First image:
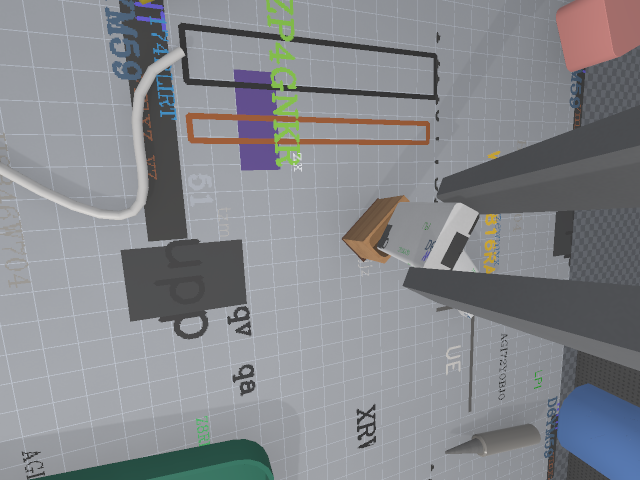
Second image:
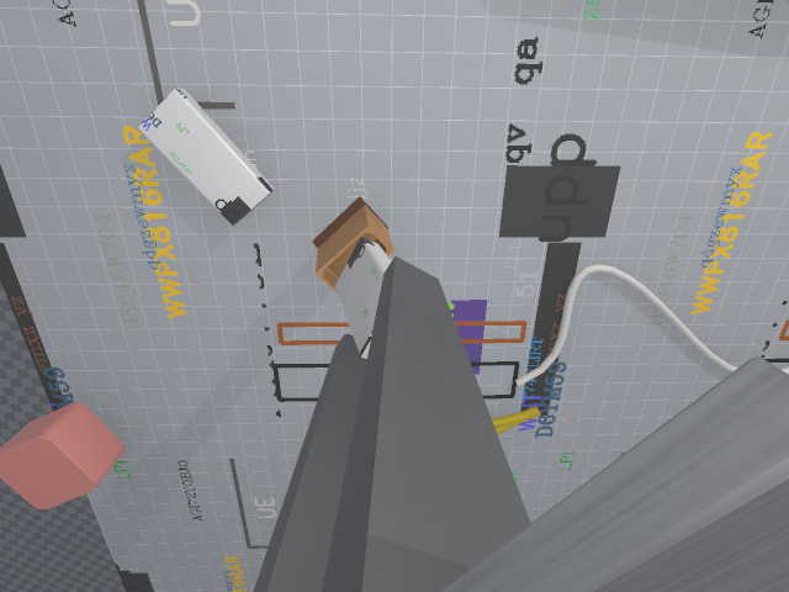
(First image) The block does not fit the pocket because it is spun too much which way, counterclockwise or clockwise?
counterclockwise
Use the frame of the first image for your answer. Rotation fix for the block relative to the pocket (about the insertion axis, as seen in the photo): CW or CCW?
CW
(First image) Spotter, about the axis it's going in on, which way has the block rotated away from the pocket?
Counterclockwise
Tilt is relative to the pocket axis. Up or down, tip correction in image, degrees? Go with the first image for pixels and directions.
Down 4°
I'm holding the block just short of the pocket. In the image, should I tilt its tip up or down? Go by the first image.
Down
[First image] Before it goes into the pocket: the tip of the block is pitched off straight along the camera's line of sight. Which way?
Away from the lens
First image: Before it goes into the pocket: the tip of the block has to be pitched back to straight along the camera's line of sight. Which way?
Toward the lens
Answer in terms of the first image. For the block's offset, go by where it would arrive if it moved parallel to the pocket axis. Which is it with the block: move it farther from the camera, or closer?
Move it farther from the camera, 1.1 mm.
